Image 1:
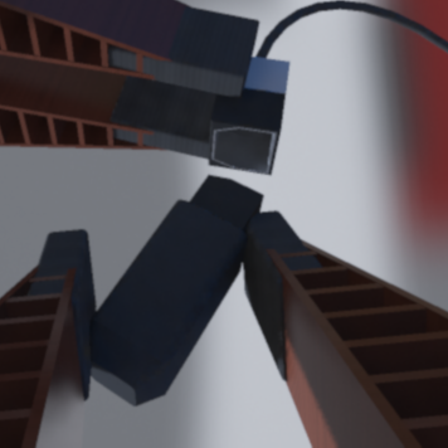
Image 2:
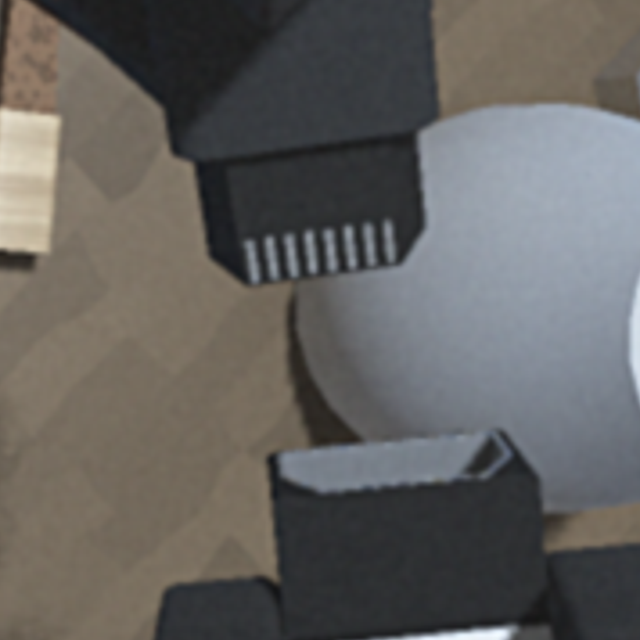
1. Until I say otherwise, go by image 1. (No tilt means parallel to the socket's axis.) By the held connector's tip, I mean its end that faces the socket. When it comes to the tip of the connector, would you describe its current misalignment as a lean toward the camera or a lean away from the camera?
Away
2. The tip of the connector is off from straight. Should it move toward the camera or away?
toward
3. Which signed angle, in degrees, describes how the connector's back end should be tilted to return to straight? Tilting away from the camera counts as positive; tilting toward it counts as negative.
+3°
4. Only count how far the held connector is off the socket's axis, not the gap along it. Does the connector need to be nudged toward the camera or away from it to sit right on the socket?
Away from it
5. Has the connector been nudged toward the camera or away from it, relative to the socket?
Toward it
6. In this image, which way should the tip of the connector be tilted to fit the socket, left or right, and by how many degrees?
Left, 20 degrees
